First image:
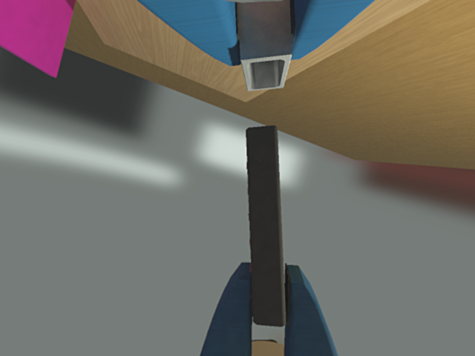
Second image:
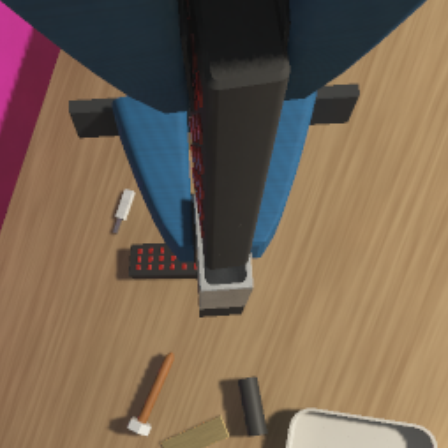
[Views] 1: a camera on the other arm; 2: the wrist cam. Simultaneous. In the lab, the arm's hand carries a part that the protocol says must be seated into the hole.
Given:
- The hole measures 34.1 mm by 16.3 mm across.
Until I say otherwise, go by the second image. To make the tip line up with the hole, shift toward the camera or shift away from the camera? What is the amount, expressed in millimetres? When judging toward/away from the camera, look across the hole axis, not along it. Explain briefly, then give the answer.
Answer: The second image: tip at x=220, y=223, hole at x=223, y=240
The first image: tip at x=263, y=133, hole at x=265, y=76
Let g be the gap along the axis, d the offset away from the second image's camera, and s the offset to the right in the second image
s ≈ -1.7 mm
In the second image it looks 5.5 mm out along the axis: 0.31 g + 0.95 d + 0.01 s = 5.5
In the first image it looks 26.5 mm out along the axis: 0.94 g - 0.34 d + 0.08 s = 26.5
Solving: g = 27.2 mm, d = -3.1 mm
So: 3.1 mm away
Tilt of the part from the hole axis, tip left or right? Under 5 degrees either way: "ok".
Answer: ok
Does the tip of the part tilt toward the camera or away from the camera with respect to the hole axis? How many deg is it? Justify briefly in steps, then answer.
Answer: If it were straight, the part would be seen about 20° from end-on
It's seen about 25° from end-on
Its back end leans 25 - 20 = 5° away from the camera, so its tip points toward the camera
So: 5 degrees toward
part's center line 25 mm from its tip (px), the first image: x=265, y=182
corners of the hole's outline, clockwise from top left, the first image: x=246, y=63, x=285, y=58, x=279, y=86, x=251, y=89
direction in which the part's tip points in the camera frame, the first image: [-0.04, -1.00, 0.03]
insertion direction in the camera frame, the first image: [-0.06, -1.00, -0.06]
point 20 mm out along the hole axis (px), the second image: x=225, y=222
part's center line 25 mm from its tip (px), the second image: x=223, y=185
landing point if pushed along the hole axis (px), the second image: x=217, y=248
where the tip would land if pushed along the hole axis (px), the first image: x=260, y=79
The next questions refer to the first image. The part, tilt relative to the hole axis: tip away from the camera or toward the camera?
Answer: away
